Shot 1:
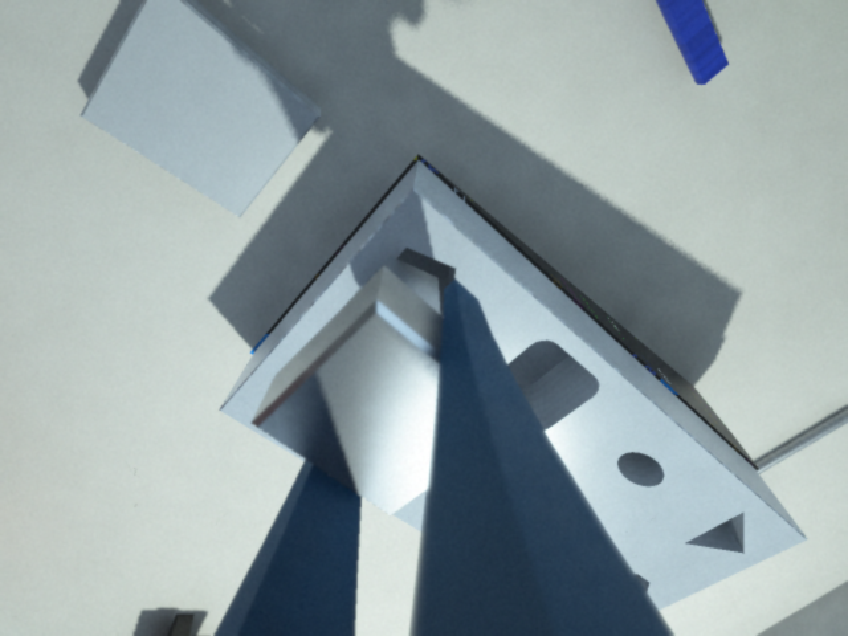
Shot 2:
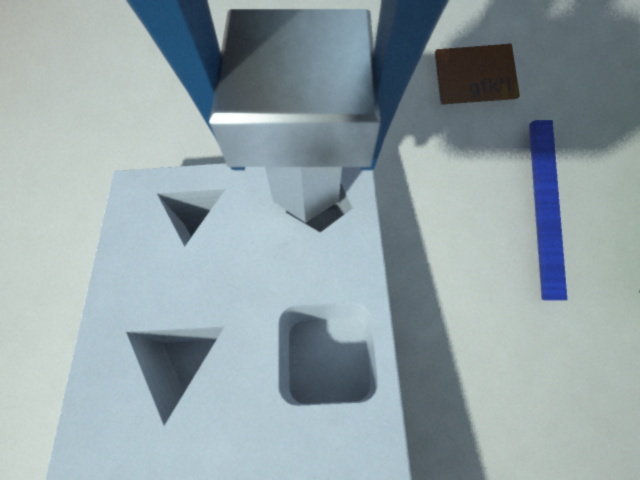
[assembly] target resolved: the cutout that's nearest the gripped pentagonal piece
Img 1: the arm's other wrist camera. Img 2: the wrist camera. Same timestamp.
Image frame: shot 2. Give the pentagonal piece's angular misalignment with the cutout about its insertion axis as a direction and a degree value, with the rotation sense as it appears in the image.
clockwise 3 deg

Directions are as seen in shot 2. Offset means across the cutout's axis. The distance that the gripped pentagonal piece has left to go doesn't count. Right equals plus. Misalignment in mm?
-3.5 mm

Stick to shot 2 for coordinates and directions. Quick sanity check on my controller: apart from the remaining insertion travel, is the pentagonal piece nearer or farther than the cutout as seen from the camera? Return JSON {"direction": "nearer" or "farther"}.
{"direction": "farther"}

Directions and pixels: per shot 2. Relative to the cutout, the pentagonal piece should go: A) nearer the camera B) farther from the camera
A

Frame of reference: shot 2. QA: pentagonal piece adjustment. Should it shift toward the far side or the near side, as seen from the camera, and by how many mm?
Near side, 2.5 mm

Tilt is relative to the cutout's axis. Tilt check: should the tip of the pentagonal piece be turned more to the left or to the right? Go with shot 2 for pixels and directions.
right

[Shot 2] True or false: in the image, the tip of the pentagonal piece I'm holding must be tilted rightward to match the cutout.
True
